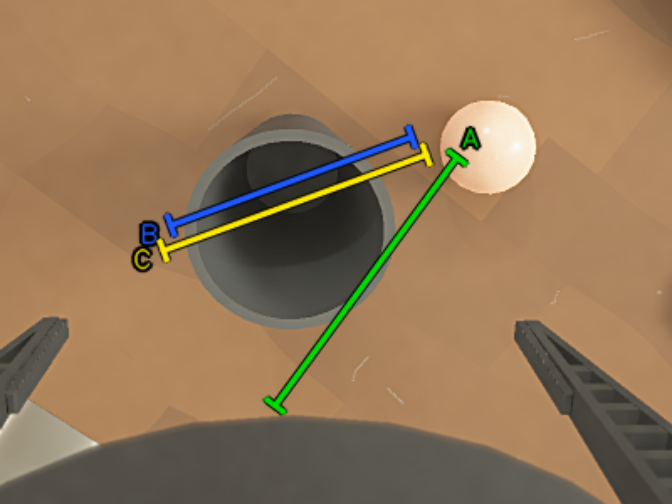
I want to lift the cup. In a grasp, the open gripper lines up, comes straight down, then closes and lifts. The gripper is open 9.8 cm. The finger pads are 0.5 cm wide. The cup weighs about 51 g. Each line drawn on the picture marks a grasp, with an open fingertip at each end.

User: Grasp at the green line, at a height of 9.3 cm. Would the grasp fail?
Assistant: Yes
